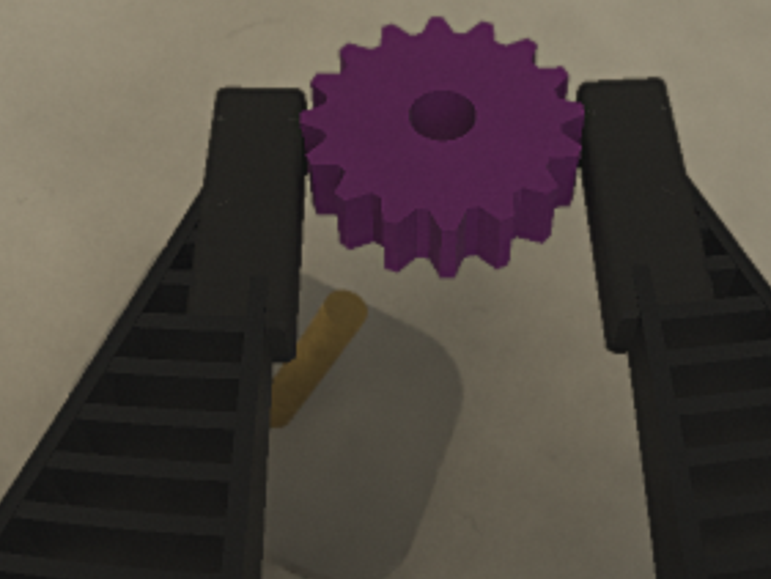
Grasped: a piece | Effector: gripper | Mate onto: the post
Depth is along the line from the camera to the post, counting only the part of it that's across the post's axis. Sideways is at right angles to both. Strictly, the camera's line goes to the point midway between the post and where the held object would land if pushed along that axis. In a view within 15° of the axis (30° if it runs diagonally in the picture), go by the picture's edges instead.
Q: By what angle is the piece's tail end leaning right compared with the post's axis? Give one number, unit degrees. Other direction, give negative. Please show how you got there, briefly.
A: Bottom at [441, 166]
10 mm back along its center line: [442, 103]
If it were straight, that would be at [479, 108]
The difference has a component of 33.5 px left
At about 10.38 px/mm, that's 33.5 / 10.38 = 3.2 mm
Its tail end leans asin(3.2 / 10) = 19° that way, so its bottom points right
Answer: -19
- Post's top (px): [346, 308]
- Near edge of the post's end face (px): [335, 324]
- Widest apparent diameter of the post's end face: 45 px
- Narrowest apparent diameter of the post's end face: 36 px
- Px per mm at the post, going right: 8.2
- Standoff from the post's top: 31.8 mm
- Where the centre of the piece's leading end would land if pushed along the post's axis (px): [346, 308]
